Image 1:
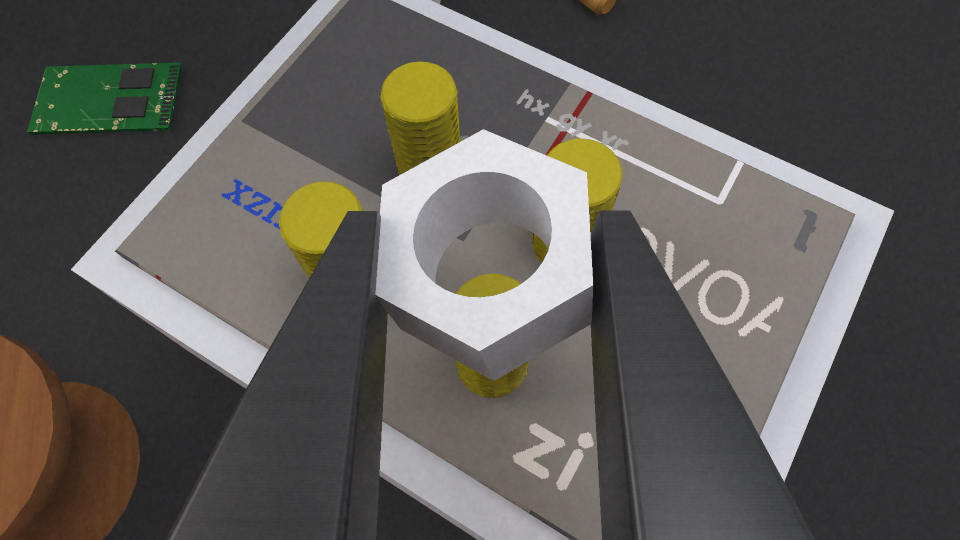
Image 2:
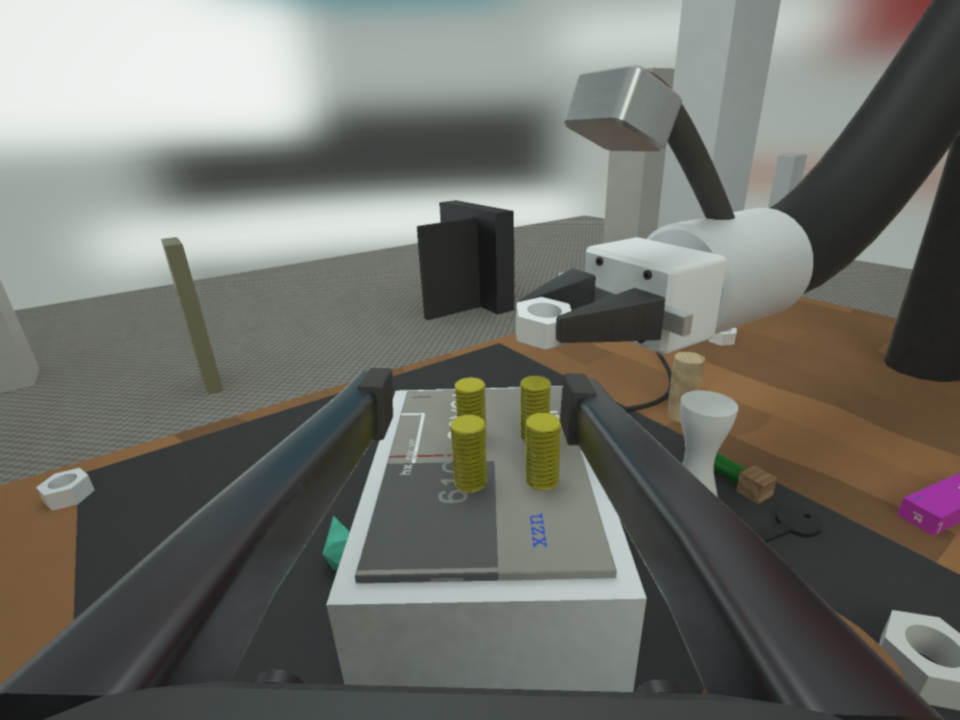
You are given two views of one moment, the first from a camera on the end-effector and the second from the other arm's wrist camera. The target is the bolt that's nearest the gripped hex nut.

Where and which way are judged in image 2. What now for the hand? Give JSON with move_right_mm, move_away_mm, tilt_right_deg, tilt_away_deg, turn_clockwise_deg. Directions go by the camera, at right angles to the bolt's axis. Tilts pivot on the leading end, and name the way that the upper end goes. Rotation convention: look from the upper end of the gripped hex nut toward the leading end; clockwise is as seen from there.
{"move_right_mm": -2.9, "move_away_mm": -2.3, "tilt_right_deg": -4, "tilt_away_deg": 6, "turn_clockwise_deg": 0}
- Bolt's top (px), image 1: (493, 313)
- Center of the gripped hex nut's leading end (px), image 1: (495, 276)
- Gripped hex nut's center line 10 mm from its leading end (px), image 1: (485, 244)
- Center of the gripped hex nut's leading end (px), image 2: (542, 334)
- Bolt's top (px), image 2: (535, 382)
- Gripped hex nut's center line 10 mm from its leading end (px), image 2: (543, 316)
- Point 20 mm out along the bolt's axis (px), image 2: (535, 346)
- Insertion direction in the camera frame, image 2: [0.03, 0.91, 0.42]
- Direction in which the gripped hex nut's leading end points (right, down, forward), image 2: [-0.02, 0.85, 0.52]
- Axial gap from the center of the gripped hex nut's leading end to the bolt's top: 0.025 m
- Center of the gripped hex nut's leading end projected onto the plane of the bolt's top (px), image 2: (541, 380)
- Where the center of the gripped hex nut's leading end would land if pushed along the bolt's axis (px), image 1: (493, 333)
